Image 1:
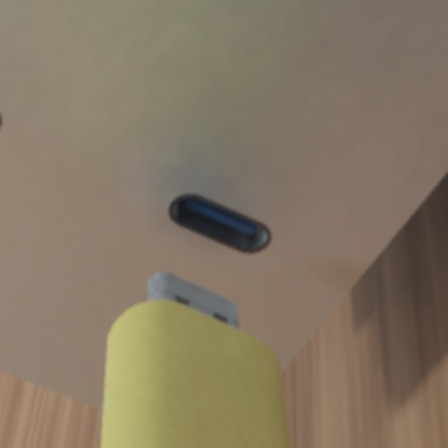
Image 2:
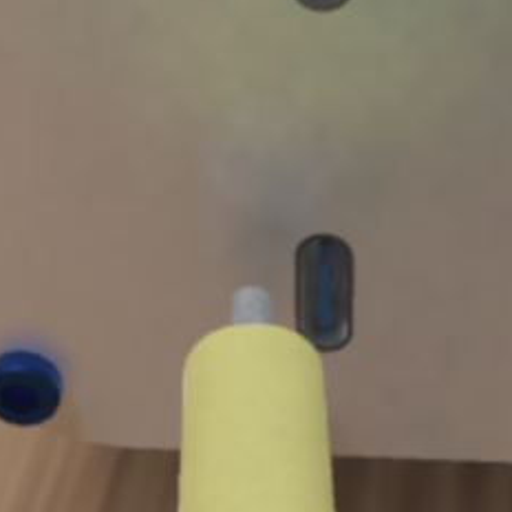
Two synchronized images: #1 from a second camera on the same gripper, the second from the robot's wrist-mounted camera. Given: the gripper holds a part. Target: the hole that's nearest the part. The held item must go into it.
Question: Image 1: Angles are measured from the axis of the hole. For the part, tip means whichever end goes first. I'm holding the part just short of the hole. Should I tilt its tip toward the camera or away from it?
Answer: Toward the camera.
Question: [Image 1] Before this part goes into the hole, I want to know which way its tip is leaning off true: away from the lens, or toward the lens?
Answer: Away from the lens
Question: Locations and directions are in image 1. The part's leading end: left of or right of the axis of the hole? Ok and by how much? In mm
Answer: 2 mm left
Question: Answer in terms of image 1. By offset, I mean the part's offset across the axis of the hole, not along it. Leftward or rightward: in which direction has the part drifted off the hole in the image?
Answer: Leftward
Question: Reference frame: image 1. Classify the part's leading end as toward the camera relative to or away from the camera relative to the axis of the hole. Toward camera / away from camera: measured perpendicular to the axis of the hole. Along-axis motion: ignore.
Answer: away
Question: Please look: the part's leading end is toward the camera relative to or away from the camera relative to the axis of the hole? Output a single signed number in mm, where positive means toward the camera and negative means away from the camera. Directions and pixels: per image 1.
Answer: -4
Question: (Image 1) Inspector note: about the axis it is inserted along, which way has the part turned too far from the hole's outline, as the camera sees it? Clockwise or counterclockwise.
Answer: clockwise
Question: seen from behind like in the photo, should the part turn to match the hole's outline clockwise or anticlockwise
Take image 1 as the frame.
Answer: anticlockwise
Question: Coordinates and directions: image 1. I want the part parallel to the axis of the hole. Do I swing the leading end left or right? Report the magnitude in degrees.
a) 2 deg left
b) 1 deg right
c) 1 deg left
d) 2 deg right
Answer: d
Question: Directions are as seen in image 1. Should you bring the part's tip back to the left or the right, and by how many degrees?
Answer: The right, 2°
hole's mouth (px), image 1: [220, 223]
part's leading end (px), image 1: [192, 295]
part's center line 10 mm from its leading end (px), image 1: [195, 379]
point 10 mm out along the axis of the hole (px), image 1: [219, 306]
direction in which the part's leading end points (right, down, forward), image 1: [0.00, -0.44, 0.90]
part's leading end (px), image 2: [251, 337]
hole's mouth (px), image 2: [324, 293]
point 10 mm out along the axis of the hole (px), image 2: [318, 399]
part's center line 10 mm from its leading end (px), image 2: [253, 451]
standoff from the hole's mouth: 5 mm
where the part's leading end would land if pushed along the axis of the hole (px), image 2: [256, 289]
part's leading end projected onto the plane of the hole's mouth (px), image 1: [194, 256]
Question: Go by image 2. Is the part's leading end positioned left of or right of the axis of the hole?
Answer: left
